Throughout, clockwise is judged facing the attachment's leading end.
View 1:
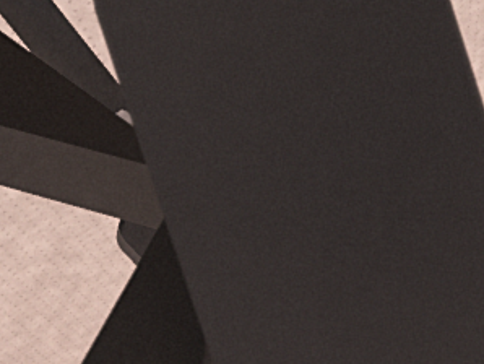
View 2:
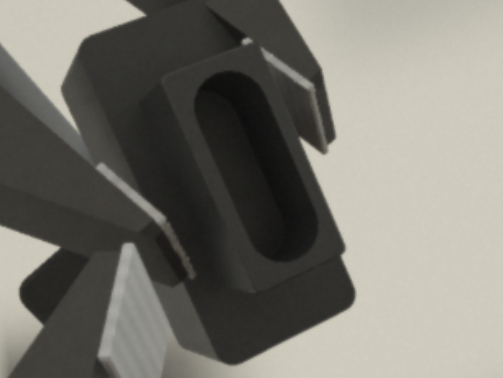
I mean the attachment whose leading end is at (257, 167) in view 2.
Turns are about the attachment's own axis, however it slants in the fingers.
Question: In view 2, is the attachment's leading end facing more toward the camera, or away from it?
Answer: toward
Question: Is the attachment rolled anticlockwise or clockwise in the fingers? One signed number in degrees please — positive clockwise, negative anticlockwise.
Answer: 18
